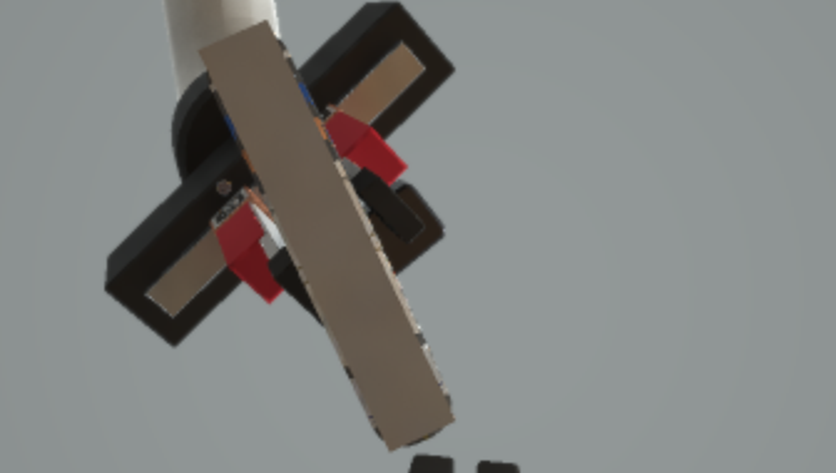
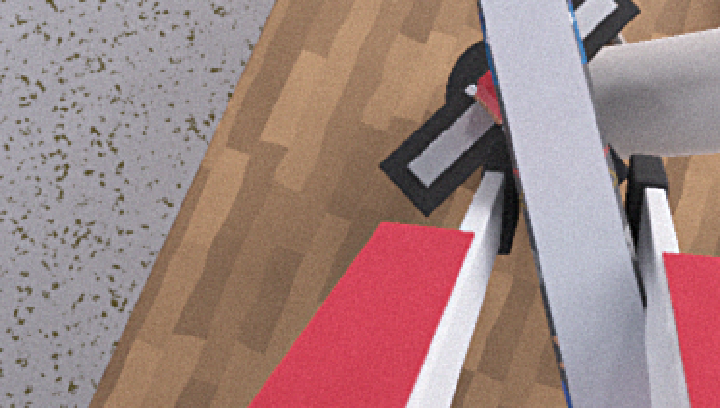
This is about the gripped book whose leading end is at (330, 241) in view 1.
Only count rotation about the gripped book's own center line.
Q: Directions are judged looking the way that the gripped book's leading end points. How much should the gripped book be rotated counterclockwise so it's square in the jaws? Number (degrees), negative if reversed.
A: -19.8
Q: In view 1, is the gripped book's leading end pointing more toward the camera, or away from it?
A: toward
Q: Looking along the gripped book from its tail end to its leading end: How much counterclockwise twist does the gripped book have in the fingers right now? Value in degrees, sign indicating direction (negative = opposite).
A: 19.8
